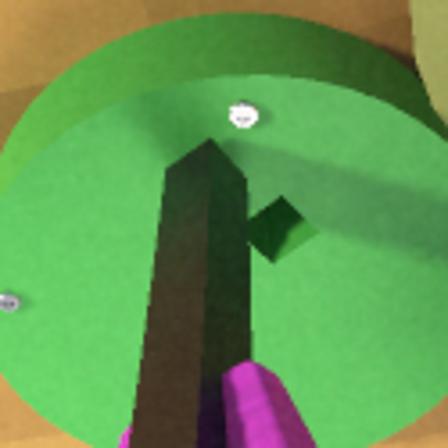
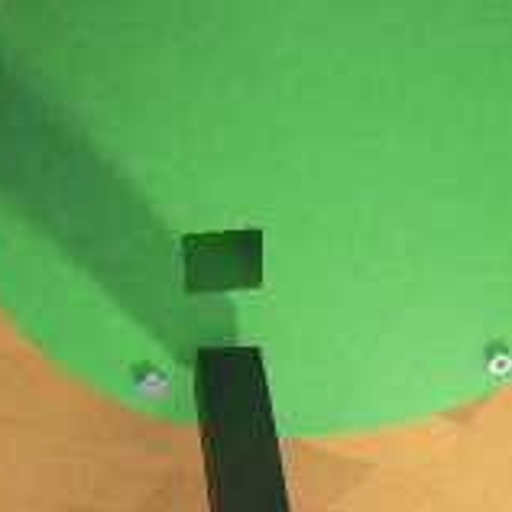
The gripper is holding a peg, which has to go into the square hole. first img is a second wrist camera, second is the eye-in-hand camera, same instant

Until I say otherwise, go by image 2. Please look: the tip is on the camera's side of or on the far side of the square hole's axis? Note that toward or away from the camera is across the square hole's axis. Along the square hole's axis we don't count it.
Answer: Far side
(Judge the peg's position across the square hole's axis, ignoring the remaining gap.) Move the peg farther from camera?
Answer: No
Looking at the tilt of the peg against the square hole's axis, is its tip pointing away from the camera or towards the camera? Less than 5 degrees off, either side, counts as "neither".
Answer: Towards
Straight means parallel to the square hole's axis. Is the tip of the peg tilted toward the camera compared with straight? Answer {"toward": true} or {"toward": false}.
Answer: {"toward": true}
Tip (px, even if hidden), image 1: [206, 172]
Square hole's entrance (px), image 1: [277, 231]
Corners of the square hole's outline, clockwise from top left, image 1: [233, 229], [281, 195], [320, 232], [273, 264]
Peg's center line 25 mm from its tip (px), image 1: [203, 242]
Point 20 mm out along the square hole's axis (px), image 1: [288, 297]
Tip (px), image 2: [225, 364]
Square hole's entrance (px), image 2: [223, 261]
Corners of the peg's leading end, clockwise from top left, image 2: [199, 348], [256, 346], [250, 380], [196, 382]
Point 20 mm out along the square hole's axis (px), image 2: [244, 343]
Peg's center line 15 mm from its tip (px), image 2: [236, 434]
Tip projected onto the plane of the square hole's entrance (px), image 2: [223, 356]
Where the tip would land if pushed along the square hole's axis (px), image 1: [205, 165]
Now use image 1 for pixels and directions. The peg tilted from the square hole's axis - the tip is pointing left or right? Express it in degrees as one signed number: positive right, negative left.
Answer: 3
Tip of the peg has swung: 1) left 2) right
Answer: 2
